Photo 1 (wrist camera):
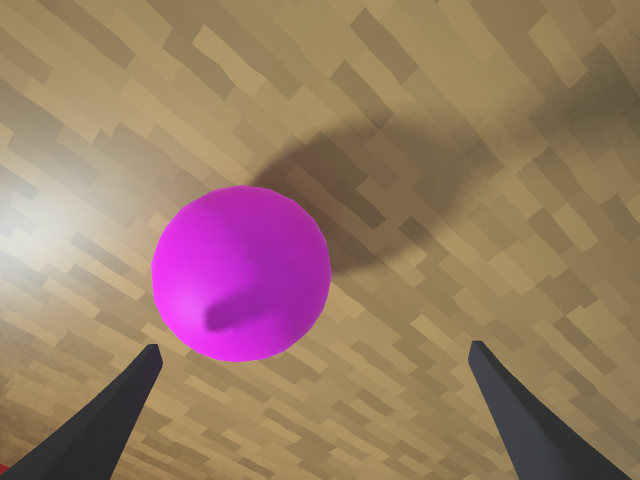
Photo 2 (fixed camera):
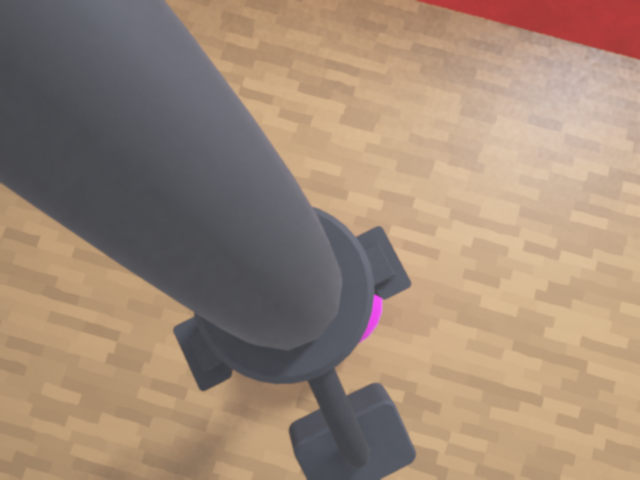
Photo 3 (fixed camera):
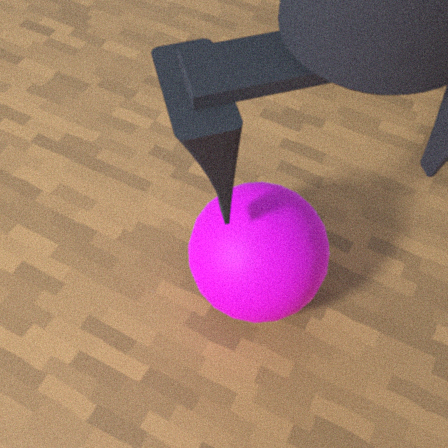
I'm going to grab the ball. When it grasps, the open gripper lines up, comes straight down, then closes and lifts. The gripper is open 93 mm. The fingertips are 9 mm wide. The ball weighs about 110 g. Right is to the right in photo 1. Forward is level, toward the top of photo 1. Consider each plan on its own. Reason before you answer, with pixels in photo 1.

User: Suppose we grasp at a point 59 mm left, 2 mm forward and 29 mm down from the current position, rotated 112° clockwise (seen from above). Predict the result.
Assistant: Open fingertips: (142, 374) and (184, 178)
Their height above the table: 51 mm
Way in: clear.
The fingers overlap it by 12 mm from their tips.
They meet a corner or a slope.
That's too steep for friction to hold.
Answer: It slips out as the fingers close.

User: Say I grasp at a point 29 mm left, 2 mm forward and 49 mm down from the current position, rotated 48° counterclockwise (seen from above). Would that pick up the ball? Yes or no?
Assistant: Open fingertips: (192, 330) and (320, 188)
Their height above the table: 32 mm
Way in: clear.
The fingers overlap it by 40 mm from their tips.
Width at the pads: 71 mm
Once gripped, the pads press on it head-on.
Weight: about 110 g
Center of mass: (246, 271), 1 mm horizontally from the middle of where it's gripped
The pads can hold that.
Answer: Yes

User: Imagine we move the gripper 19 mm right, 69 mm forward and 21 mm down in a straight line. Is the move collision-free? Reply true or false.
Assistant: Path of the gripper's tip: (314, 352) to (384, 98)
Height above the table: 80 mm to 59 mm
Nothing is in the way.
Answer: true
